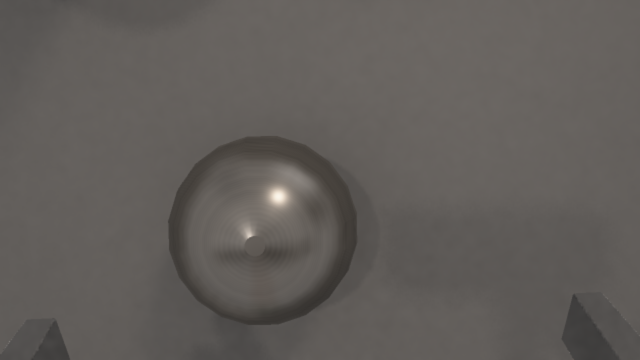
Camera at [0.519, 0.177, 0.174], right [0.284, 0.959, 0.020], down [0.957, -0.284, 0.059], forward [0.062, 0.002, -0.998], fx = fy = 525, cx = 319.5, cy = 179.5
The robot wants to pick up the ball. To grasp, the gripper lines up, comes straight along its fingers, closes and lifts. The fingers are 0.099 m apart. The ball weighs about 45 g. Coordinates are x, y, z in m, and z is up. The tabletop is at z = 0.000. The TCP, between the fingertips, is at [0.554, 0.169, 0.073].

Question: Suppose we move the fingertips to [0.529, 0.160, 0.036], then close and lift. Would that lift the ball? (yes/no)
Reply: yes

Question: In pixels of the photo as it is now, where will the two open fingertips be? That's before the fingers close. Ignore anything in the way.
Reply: [69, 209] and [444, 193]
